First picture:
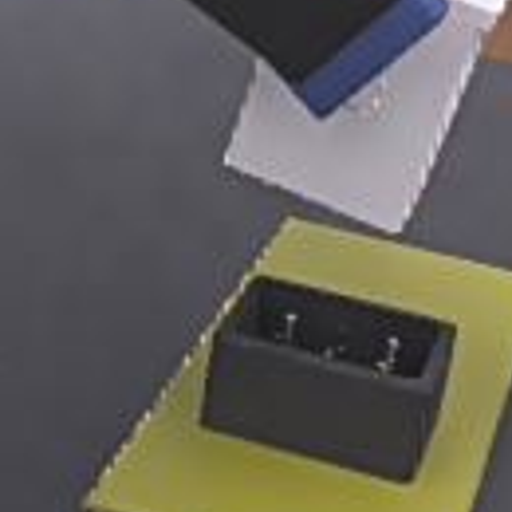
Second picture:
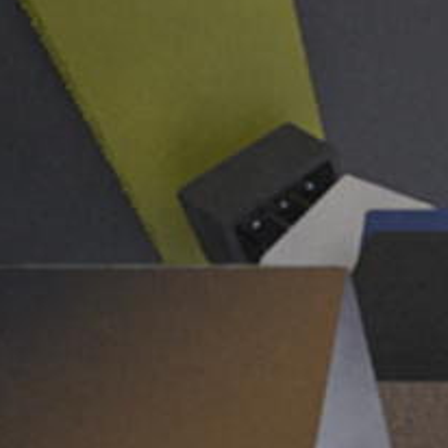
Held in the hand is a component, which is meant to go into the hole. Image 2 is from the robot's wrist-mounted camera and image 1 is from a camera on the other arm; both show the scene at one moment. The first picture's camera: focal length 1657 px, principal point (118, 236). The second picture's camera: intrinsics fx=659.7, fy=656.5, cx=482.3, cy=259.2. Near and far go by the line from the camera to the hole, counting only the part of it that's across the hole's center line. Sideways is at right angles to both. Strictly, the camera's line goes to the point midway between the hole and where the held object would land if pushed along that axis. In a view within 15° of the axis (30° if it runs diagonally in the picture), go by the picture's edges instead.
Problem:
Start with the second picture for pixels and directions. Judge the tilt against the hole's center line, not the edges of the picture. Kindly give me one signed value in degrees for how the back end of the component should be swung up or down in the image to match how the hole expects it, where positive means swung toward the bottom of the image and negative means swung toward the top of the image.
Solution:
+9°
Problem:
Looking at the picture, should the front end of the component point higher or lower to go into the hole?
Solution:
higher
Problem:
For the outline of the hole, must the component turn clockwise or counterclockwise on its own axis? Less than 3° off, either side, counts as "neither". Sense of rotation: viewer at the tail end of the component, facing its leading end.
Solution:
neither
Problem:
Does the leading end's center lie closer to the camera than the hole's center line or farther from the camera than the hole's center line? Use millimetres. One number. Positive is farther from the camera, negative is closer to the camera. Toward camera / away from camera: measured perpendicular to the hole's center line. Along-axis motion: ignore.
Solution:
-9
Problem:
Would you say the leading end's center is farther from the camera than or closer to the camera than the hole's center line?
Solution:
Closer
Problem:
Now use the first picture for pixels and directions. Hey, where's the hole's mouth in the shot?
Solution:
(338, 328)
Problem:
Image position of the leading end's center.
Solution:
(323, 179)
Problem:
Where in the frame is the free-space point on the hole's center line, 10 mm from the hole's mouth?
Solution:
(352, 248)
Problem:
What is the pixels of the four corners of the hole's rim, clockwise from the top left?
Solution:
(264, 279), (443, 325), (419, 381), (229, 331)
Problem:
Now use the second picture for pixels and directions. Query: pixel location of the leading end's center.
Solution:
(314, 247)
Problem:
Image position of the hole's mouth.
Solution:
(293, 220)
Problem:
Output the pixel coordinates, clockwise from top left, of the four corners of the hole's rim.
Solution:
(231, 225), (331, 157), (344, 217), (255, 284)
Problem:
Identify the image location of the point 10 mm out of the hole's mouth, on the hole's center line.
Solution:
(333, 246)
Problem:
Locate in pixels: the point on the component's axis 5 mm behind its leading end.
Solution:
(341, 258)
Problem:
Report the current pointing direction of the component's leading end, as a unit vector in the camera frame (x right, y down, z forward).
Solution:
[-0.88, -0.34, 0.32]
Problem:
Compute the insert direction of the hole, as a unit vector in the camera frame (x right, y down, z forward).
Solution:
[-0.79, -0.46, 0.41]
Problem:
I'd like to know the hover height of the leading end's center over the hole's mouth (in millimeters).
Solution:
14
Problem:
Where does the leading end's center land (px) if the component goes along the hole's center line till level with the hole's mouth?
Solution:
(255, 208)
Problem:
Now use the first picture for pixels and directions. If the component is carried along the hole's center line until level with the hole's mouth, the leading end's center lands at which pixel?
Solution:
(304, 288)
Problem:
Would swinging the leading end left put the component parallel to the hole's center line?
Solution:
No
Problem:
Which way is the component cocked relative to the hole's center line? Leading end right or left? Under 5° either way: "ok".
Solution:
Left
